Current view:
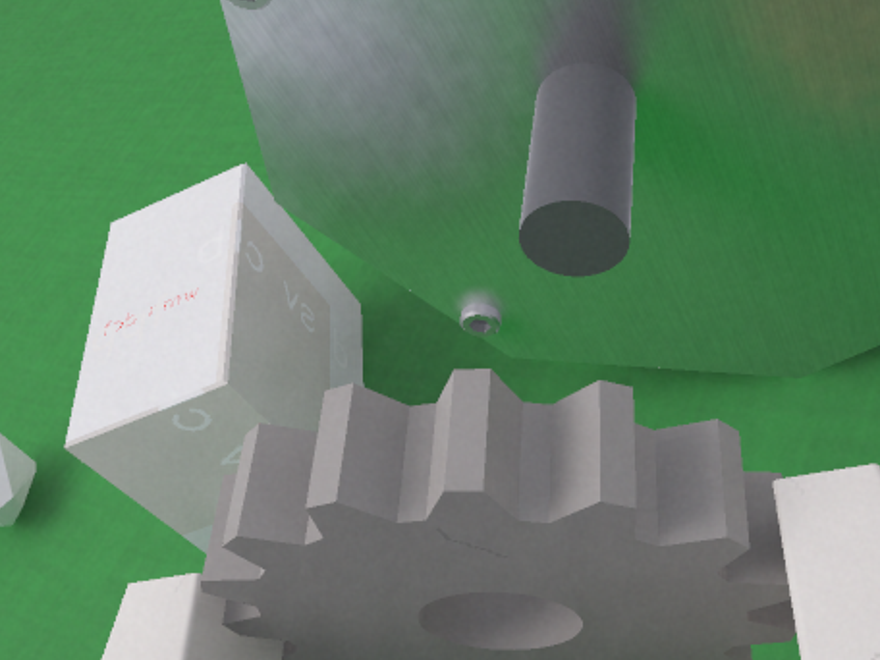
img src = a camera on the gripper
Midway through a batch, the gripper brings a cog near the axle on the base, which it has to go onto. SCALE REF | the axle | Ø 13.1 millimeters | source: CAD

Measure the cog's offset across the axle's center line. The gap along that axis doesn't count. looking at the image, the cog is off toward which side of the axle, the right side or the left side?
the left side

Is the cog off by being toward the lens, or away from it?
Toward the lens, 11 mm.

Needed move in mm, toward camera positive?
-11 mm

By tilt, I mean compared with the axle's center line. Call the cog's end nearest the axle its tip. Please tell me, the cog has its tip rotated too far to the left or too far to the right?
Too far to the left.

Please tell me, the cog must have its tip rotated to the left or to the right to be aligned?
To the right.

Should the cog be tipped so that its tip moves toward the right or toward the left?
Its tip should move toward the right.

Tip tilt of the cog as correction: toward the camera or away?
As correction, the tip should be tilted 3° away from the camera.

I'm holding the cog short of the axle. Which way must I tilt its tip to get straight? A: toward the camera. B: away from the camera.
B

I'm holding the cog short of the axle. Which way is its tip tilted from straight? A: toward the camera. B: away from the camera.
A
